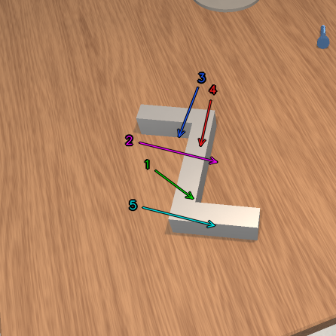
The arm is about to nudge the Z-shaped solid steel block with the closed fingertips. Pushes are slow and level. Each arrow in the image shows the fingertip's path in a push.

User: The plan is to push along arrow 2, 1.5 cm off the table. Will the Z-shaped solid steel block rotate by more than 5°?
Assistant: Yes
